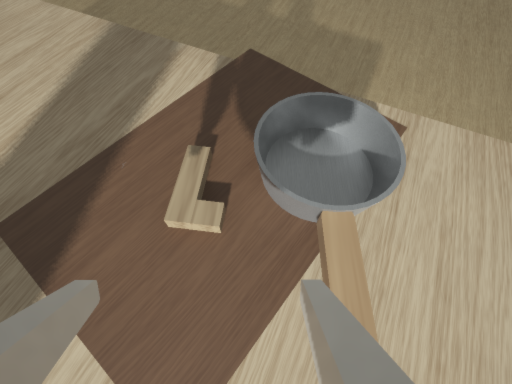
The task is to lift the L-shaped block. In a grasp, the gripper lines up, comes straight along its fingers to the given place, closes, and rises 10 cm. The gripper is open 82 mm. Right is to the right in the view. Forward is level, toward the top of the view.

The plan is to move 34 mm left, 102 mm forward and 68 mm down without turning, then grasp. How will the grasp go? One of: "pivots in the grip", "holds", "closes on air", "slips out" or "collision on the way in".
holds

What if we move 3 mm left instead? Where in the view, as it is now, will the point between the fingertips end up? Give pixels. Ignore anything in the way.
[193, 289]

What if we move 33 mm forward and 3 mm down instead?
[208, 218]
